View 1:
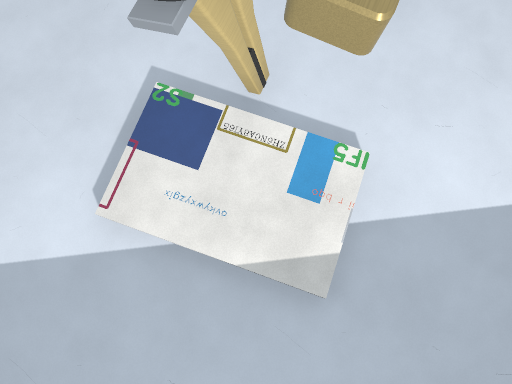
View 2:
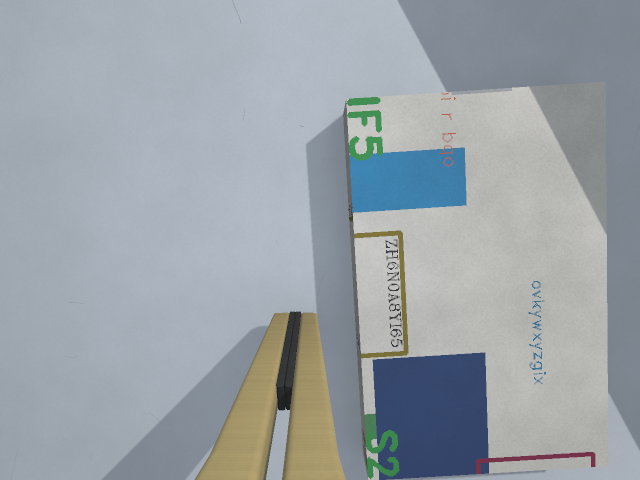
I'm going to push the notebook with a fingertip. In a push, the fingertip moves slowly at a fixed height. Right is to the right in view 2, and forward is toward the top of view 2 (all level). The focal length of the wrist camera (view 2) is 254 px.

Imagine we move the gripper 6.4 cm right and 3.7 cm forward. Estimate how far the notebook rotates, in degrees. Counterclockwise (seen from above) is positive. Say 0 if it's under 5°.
-21

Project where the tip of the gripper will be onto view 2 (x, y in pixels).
(455, 230)

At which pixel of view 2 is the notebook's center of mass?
(472, 285)

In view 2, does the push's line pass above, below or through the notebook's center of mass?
Above it

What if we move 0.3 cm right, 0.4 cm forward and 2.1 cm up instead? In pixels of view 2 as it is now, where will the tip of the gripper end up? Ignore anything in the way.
(300, 333)

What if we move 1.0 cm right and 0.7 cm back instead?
(320, 338)
